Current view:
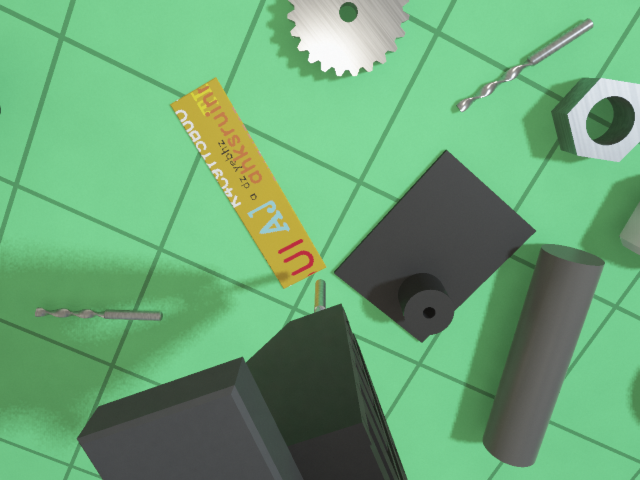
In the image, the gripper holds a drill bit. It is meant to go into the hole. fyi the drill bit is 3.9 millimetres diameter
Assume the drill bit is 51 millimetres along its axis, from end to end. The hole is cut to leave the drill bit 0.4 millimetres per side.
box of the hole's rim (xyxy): [422, 307, 435, 318]
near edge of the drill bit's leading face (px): (319, 278)
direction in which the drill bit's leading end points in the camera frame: [0.01, -0.31, 0.95]
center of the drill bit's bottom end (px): (320, 283)
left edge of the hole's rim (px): (422, 314)
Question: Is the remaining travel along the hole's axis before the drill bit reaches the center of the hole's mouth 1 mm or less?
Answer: yes
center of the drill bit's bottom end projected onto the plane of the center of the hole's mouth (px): (320, 283)
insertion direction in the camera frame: [0.01, -0.31, 0.95]
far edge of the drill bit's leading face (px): (321, 288)
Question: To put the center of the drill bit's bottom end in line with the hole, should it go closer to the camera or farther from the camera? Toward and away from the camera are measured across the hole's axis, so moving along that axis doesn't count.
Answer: farther
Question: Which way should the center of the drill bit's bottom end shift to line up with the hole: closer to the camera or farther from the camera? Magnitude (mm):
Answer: farther, 20.5 mm
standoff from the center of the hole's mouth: 0.2 mm
